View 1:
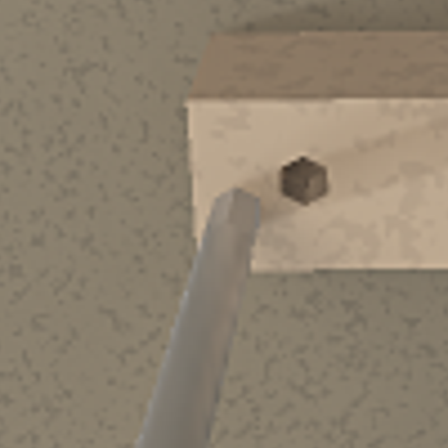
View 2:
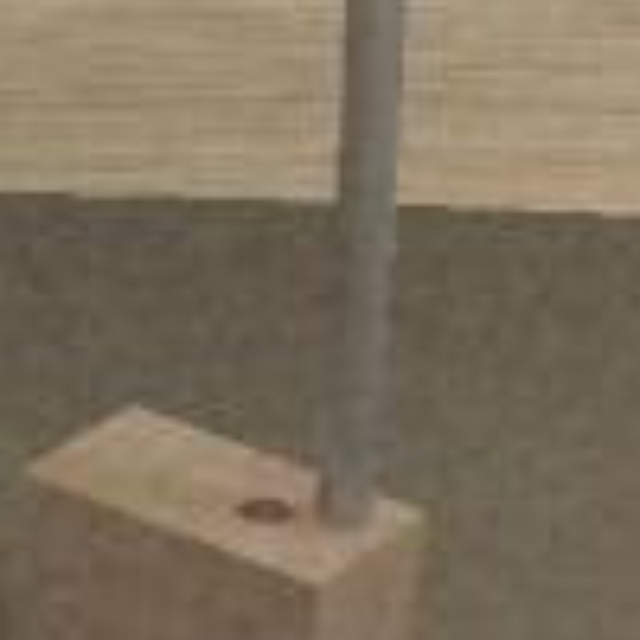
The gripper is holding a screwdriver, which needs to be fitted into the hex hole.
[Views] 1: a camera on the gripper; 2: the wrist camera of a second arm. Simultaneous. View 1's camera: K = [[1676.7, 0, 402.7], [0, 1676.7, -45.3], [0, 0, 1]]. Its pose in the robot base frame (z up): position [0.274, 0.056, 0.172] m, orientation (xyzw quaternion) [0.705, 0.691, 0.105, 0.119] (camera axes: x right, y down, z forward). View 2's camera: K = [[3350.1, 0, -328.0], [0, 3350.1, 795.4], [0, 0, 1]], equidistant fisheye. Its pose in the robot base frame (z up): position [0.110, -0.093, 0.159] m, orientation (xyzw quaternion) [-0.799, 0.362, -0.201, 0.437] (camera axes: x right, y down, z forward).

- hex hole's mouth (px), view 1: x=303, y=181
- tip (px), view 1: x=237, y=208
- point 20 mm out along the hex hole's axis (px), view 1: x=287, y=279
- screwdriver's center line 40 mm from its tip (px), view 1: x=182, y=410
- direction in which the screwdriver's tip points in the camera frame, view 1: [0.01, -0.25, 0.97]
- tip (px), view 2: x=344, y=521
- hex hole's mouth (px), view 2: x=264, y=510
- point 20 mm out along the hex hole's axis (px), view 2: x=284, y=311
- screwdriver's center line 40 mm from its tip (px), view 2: x=370, y=117
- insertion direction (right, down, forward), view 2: [0.00, 0.84, 0.54]
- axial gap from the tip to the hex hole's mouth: 0 mm
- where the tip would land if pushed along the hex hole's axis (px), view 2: x=343, y=524
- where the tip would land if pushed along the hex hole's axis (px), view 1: x=238, y=207
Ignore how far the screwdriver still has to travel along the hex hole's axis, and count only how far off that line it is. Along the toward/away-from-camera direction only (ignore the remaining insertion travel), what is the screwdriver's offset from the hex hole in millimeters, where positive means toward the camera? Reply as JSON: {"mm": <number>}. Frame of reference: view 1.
{"mm": -4}
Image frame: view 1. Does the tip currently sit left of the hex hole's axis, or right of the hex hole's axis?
left
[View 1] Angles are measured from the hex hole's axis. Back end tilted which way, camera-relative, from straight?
Toward the camera.
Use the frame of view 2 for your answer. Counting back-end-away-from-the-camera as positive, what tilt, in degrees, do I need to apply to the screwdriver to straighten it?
3.2 degrees
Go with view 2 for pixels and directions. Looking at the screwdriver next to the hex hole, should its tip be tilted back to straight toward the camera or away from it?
Its tip should be tilted back toward the camera.
